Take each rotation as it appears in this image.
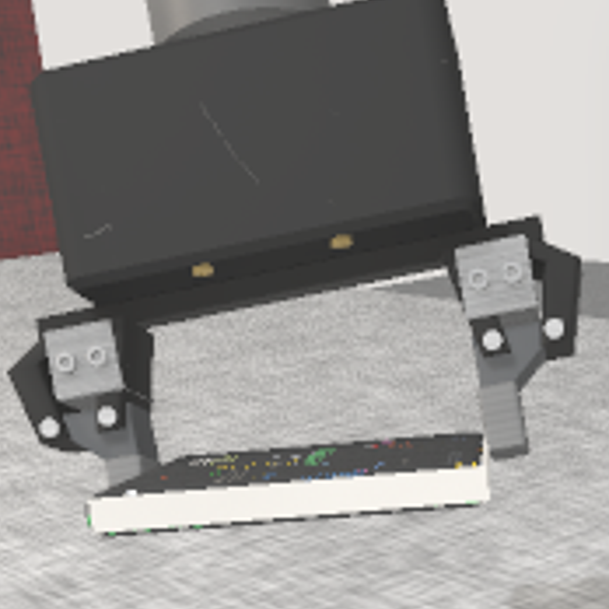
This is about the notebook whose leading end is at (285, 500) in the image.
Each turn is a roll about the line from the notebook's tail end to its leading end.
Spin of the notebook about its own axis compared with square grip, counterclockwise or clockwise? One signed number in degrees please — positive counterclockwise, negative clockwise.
-6
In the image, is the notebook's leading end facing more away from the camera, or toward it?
toward
